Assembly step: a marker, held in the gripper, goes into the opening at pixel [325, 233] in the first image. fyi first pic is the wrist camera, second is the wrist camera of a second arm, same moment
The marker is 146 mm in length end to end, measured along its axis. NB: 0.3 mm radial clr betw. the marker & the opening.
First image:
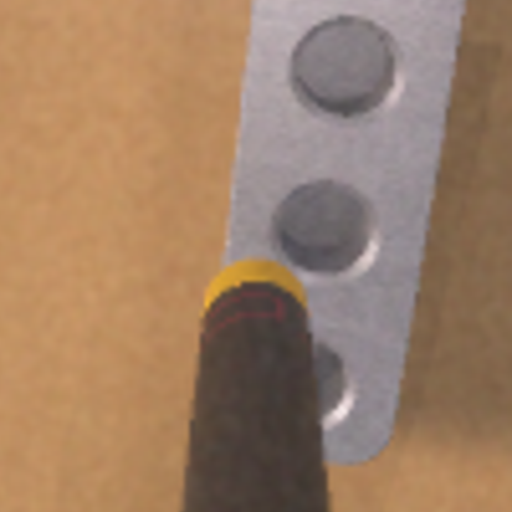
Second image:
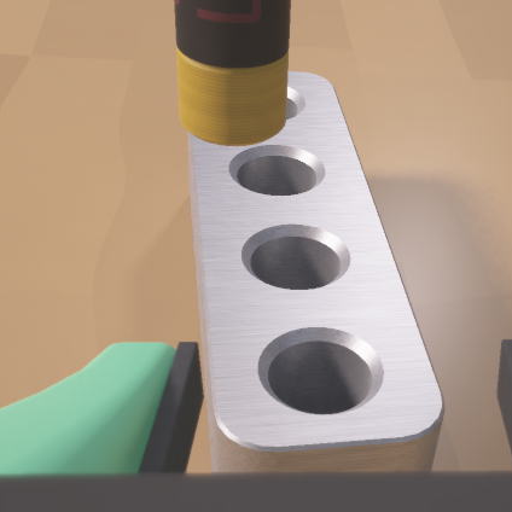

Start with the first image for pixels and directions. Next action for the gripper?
Shift the marker 14 mm right and 3 mm towards the camera. Then slide it straight in.
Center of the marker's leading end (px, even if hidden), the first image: (256, 305)
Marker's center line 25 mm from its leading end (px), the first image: (256, 352)
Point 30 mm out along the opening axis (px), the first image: (333, 275)
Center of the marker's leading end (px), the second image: (233, 122)
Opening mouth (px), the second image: (296, 255)
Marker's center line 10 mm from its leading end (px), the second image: (233, 69)
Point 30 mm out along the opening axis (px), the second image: (303, 127)
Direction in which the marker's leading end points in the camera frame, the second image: [-0.08, 0.75, 0.65]
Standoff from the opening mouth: 34 mm
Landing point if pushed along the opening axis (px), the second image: (233, 276)
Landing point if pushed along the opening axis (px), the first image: (256, 253)
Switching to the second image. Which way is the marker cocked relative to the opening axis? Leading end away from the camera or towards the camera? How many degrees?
0°
